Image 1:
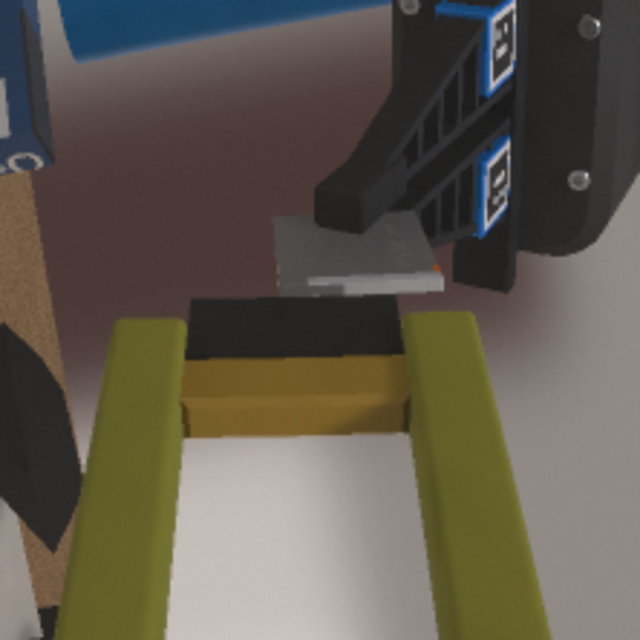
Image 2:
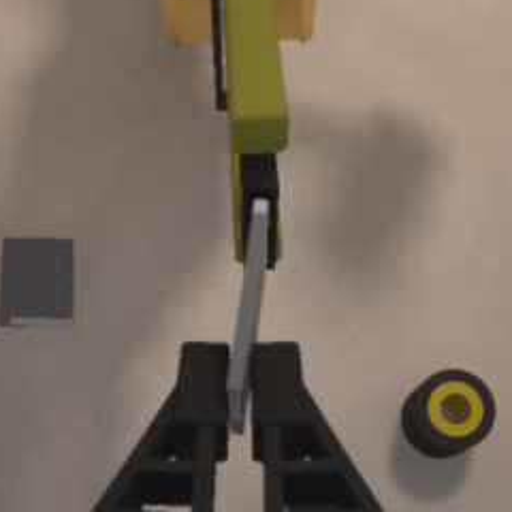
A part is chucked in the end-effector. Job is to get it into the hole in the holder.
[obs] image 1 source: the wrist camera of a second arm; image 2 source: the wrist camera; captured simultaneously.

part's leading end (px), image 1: (362,288)
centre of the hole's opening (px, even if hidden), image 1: (293,316)
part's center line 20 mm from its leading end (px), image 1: (350,242)
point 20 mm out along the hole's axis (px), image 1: (292,245)
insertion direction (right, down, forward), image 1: [0.02, 0.42, -0.91]
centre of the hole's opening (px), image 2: (259,232)
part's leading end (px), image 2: (260,237)
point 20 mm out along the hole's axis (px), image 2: (267,326)
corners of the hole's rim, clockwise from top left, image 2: (249,193), (271,191), (269,266), (249,267)
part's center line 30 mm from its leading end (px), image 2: (237,402)
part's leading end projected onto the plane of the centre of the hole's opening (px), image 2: (258,202)
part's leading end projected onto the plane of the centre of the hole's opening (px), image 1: (365,317)
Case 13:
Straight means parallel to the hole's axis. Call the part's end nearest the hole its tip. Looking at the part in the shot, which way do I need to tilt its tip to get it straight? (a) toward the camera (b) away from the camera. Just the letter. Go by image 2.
b
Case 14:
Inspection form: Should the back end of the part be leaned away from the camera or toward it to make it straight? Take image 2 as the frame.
The back end should be leaned 2° toward the camera.
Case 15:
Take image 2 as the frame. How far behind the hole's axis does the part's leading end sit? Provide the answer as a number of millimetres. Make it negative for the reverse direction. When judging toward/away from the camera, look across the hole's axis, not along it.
-10.0
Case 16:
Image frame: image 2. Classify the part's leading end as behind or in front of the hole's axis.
in front
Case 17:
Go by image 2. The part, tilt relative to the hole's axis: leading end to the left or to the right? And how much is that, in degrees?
right, 10 deg
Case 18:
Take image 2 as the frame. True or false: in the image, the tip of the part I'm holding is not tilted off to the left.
True
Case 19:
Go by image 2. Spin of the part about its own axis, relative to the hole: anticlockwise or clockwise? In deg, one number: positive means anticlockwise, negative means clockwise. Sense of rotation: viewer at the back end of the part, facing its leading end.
0
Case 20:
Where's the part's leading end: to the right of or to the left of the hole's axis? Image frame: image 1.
right
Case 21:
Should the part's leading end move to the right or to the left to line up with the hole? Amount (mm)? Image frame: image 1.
left, 10.0 mm
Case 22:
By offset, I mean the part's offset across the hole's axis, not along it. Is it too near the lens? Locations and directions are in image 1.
No
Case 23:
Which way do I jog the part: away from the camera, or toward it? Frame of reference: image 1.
toward
